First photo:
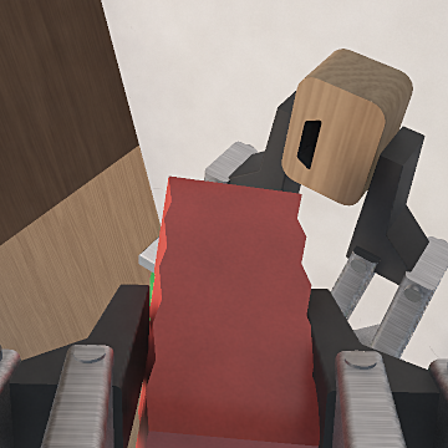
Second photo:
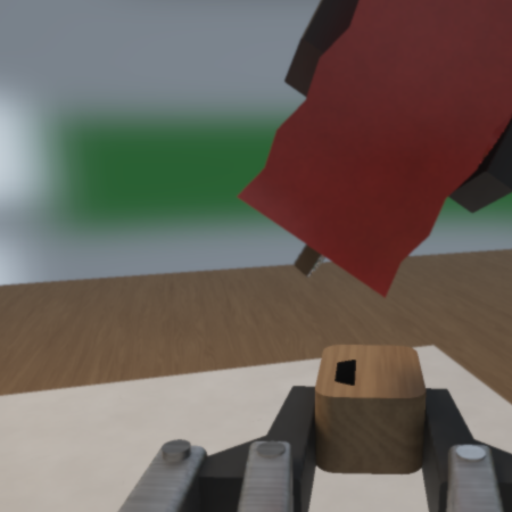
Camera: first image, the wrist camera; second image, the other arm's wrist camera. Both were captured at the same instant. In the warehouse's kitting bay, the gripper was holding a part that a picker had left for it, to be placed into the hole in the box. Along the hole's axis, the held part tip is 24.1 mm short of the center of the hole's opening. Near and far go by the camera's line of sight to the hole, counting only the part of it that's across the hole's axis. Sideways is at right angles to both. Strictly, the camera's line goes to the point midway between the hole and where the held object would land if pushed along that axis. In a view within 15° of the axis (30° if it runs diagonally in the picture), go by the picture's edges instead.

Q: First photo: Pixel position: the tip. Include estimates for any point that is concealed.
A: (223, 213)
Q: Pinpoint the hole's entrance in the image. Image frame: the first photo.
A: (308, 142)
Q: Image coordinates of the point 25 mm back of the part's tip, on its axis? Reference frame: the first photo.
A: (222, 304)
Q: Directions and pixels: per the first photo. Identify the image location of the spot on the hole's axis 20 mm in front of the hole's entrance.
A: (264, 187)
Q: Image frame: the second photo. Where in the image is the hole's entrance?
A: (345, 371)
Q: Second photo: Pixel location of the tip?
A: (306, 265)
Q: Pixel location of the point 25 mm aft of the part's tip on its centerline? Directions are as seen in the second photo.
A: (385, 146)
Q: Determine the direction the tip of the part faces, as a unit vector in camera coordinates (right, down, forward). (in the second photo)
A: [-0.56, 0.79, 0.25]
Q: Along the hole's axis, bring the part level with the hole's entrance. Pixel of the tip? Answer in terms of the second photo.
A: (308, 388)
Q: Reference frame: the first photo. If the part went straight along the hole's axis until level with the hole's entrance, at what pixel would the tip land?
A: (277, 160)
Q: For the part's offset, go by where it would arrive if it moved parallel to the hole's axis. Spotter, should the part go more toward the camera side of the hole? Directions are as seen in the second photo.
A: No
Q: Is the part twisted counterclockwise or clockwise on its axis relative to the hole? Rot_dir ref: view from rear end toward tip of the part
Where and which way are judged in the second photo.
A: Clockwise
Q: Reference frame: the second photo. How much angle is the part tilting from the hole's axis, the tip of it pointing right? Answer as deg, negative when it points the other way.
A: -33
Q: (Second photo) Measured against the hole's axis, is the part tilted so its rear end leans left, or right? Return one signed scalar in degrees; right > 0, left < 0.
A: 33
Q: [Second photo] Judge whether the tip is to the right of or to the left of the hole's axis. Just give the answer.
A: Left
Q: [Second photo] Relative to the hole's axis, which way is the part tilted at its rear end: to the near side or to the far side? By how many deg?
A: 4 degrees to the near side
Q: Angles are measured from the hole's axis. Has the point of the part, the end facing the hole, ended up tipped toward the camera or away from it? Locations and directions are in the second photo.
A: Away from it
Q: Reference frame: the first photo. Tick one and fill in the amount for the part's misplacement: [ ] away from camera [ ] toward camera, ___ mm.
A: Away from camera, 11 mm
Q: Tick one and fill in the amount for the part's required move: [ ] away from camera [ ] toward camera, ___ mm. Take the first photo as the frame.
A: Toward camera, 11 mm
